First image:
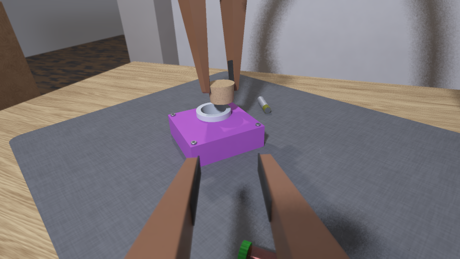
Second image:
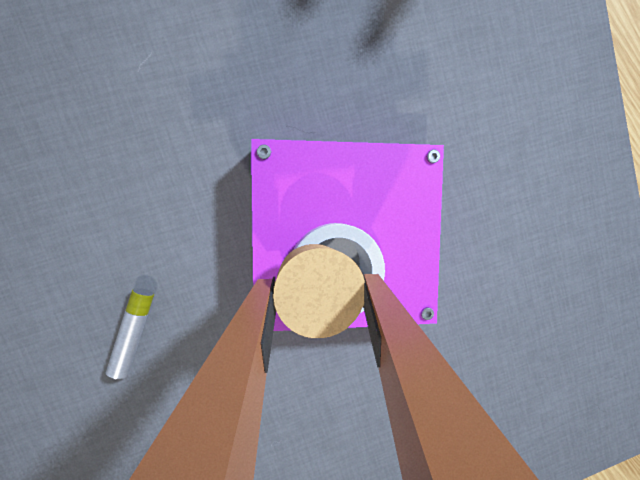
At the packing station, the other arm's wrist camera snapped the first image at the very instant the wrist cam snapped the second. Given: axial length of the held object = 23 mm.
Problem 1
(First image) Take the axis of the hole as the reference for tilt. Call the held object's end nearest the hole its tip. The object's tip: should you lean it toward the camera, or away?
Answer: away
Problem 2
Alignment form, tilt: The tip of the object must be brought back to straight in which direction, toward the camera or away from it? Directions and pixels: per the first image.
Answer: The tip must be brought back 3° away from the camera.
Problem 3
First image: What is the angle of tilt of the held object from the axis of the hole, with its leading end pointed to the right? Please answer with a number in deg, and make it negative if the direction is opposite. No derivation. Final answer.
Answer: 1
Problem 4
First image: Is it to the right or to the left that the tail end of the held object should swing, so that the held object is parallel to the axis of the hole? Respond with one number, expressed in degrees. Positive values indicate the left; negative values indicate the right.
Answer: -1
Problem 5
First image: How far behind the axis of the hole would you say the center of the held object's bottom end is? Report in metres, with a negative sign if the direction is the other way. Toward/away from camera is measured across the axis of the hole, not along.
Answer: 0.0053
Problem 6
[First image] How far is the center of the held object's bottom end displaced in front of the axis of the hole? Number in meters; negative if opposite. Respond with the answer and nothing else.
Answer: -0.0053
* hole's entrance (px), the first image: (213,108)
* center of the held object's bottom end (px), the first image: (222,100)
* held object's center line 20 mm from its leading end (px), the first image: (221,85)
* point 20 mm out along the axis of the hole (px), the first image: (212,94)
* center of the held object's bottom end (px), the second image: (312,278)
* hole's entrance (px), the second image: (338,272)
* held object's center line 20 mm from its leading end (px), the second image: (319,292)
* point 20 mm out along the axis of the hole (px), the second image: (348,282)
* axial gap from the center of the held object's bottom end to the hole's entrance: 0.0083 m
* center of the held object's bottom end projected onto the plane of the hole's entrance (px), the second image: (310,274)
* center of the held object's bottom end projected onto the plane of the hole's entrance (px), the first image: (222,106)
